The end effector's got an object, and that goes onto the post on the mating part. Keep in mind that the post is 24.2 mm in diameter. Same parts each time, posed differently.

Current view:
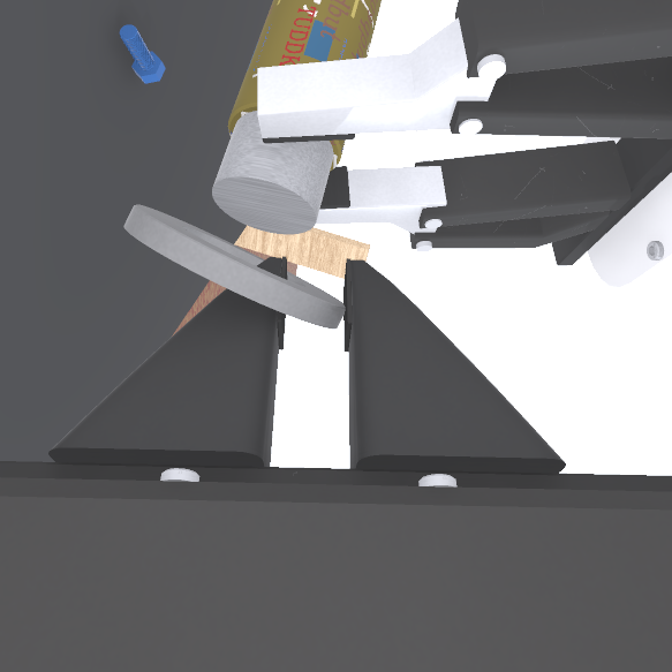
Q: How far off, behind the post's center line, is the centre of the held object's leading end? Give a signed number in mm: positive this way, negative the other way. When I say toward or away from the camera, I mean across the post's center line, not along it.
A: -2.6
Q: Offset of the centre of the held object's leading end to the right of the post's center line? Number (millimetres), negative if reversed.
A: -0.7

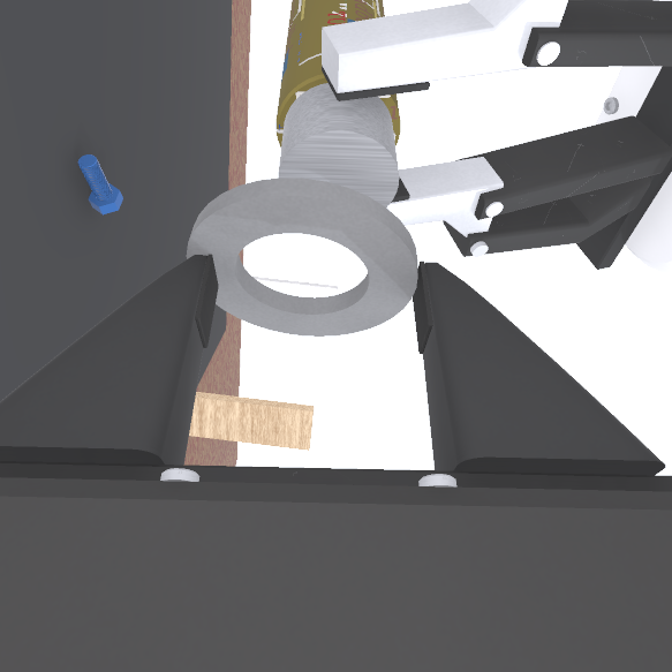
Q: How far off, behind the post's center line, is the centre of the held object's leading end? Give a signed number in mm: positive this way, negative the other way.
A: +16.4
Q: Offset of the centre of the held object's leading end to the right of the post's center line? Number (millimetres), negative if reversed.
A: -6.7

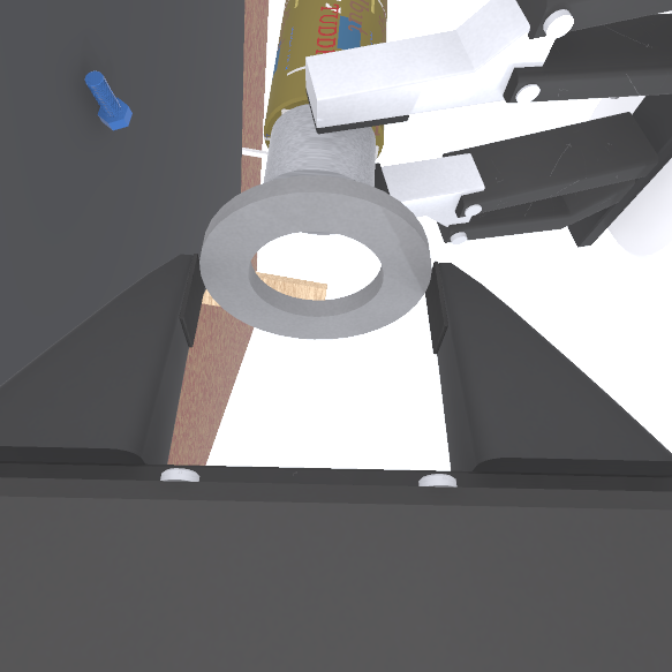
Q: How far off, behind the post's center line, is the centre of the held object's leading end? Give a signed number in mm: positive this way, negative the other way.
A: +6.0
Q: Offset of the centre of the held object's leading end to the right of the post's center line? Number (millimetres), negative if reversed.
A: +1.0

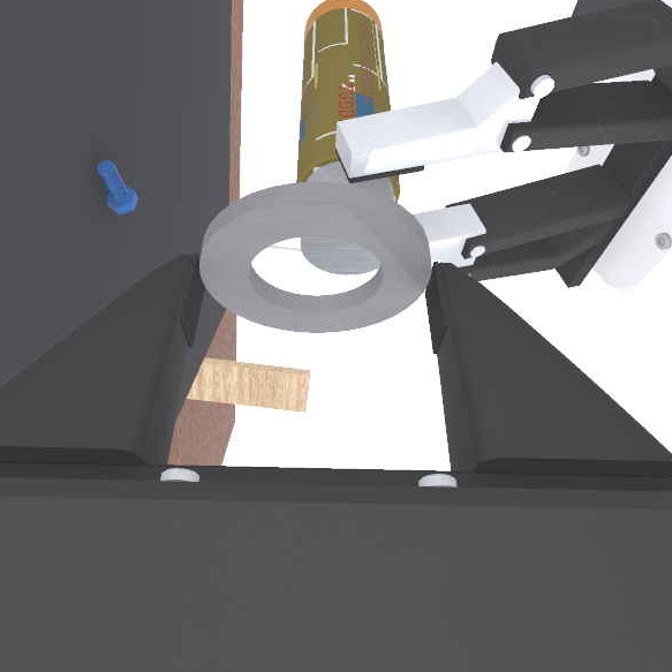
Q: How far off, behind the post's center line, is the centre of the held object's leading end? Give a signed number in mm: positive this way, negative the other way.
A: -10.6
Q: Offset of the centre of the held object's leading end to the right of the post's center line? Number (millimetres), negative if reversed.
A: -7.6

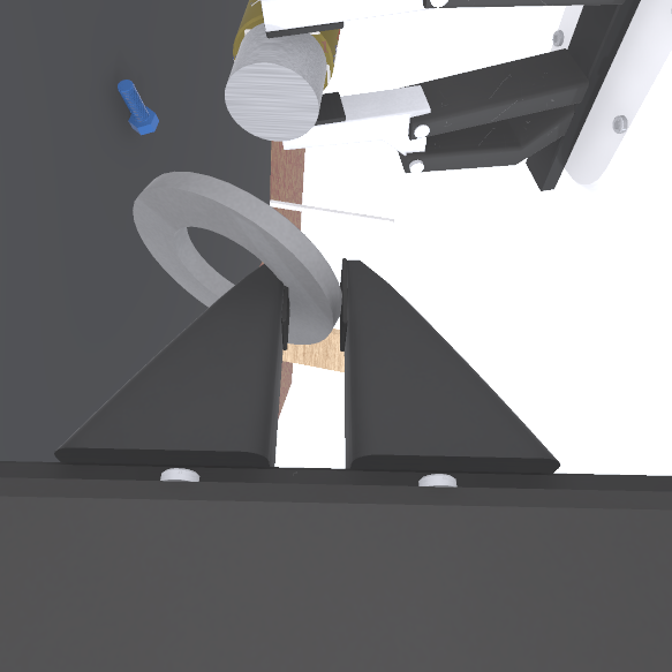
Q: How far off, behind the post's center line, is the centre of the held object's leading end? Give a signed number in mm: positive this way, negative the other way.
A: +4.0
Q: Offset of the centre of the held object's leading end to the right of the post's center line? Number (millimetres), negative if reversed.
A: +2.4

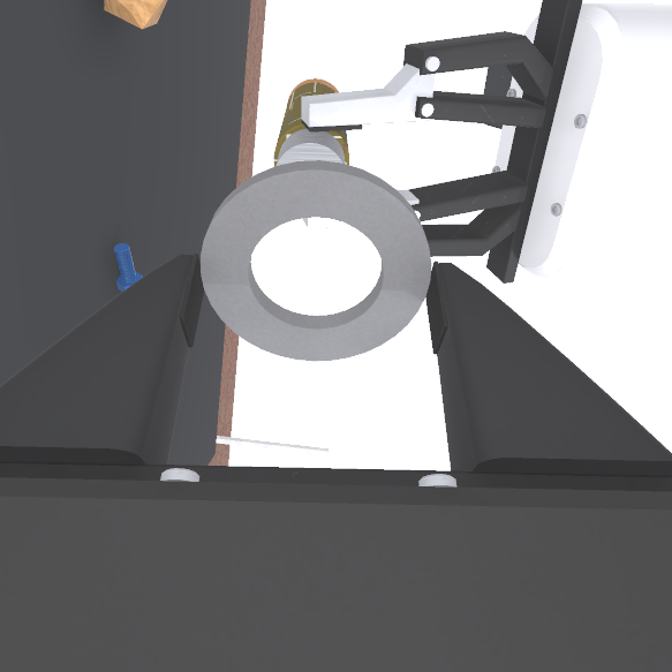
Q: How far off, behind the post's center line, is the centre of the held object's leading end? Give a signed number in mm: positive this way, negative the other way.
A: -6.3
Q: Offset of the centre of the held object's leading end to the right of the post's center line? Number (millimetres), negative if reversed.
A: +2.8

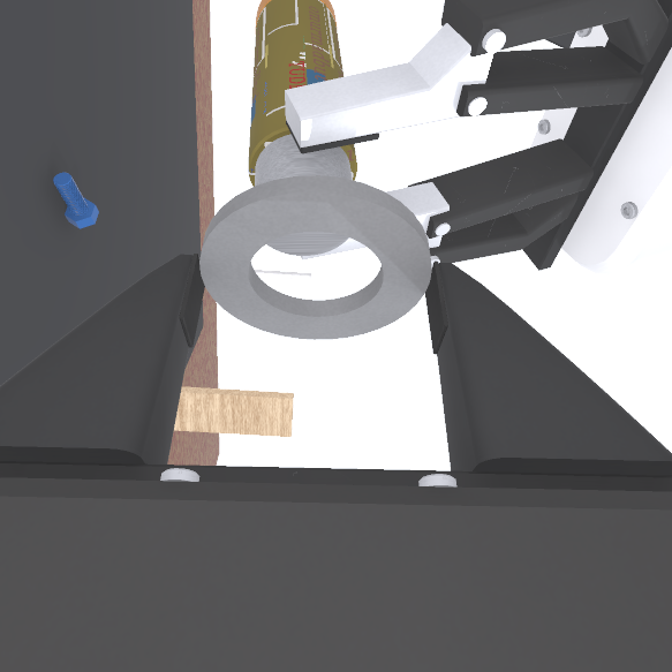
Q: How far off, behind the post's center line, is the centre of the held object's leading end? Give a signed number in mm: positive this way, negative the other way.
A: -0.9
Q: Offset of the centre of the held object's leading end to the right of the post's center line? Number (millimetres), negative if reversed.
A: +2.0
